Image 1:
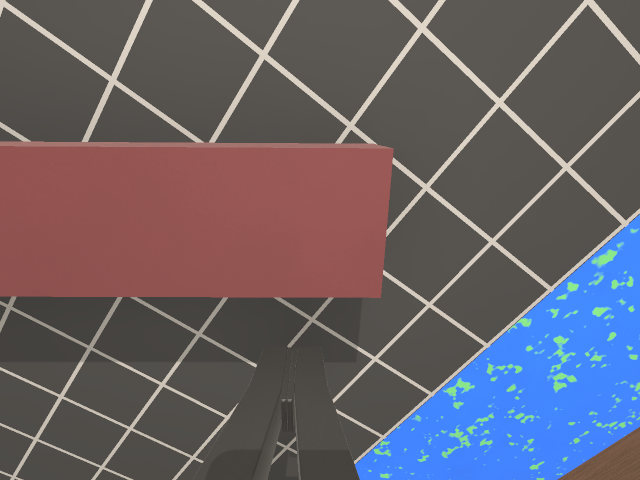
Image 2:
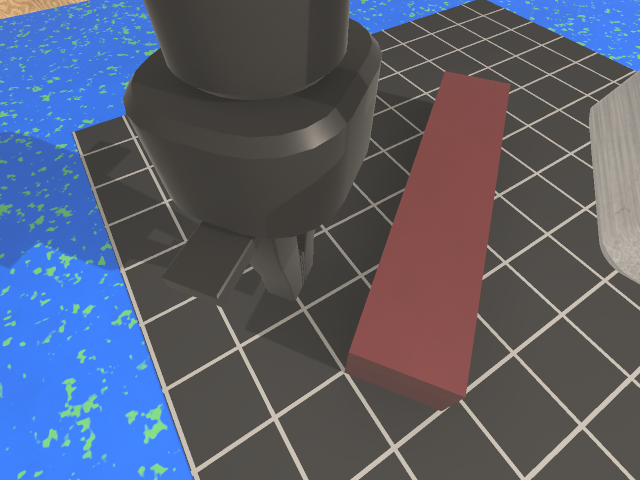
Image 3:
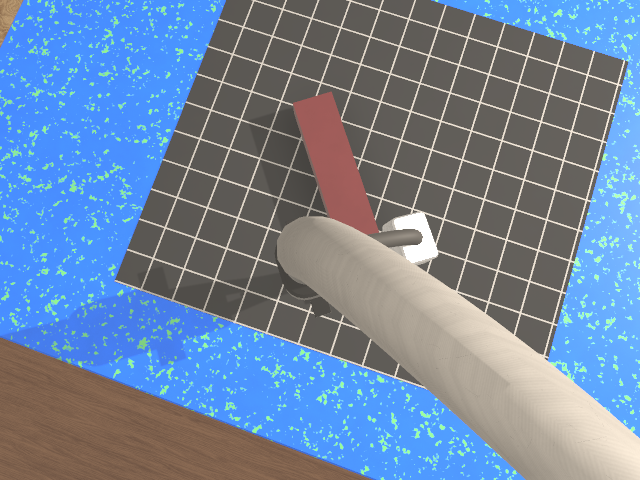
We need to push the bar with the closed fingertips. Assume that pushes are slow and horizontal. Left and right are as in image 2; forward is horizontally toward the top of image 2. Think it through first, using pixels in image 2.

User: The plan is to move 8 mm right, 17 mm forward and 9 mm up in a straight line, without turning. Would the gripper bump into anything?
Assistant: Path of the gripper's tip: (291, 277) to (308, 239)
Height above the table: 15 mm to 24 mm
Nothing is in the way.
Answer: No.
